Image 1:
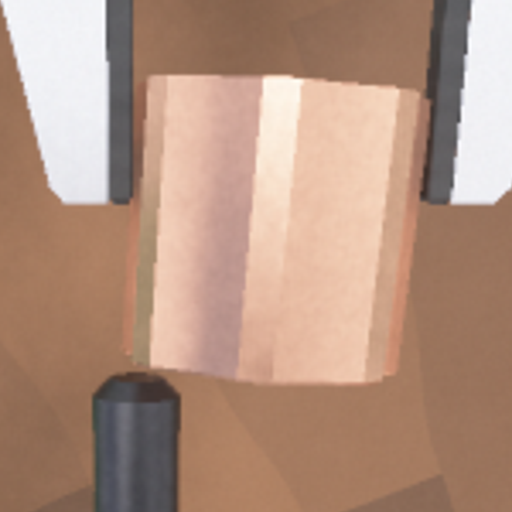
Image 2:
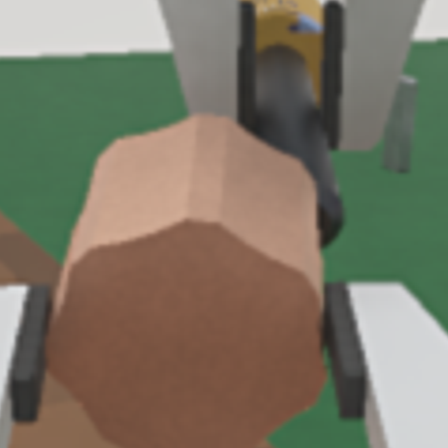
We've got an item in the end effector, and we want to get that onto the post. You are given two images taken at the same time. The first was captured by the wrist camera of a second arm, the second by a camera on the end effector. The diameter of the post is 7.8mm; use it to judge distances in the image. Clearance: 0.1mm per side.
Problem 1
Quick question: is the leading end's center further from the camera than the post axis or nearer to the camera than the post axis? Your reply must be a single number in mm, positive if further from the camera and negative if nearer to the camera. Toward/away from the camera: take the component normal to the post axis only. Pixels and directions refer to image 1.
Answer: +1
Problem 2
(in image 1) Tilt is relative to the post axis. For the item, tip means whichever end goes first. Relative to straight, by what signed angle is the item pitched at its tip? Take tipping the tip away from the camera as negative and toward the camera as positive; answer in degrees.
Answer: +3°
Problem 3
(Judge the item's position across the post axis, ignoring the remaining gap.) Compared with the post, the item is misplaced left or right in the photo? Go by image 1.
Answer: Right
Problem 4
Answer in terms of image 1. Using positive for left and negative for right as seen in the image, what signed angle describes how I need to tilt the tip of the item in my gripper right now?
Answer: -3°
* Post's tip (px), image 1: (136,377)
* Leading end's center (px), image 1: (257,365)
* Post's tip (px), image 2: (307,224)
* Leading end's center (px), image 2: (199,230)
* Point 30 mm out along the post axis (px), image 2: (336,379)
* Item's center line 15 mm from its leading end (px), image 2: (191,307)
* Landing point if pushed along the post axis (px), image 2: (199,225)
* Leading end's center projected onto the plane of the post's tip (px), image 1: (256,377)
